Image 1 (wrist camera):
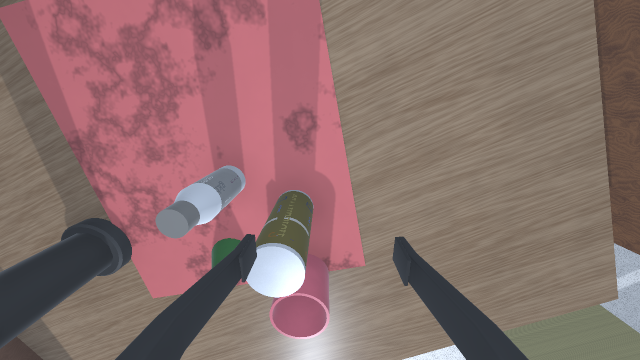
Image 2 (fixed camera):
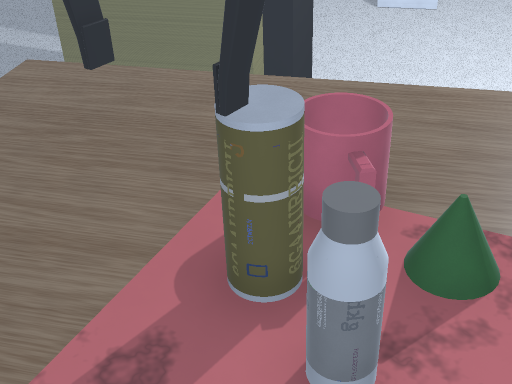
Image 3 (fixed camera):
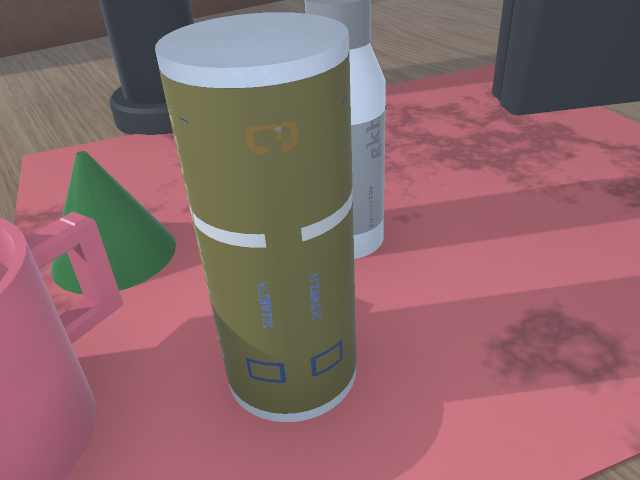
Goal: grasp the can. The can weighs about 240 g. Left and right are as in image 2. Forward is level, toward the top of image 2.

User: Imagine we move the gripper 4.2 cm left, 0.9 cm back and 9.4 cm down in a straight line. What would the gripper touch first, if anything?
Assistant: Nothing
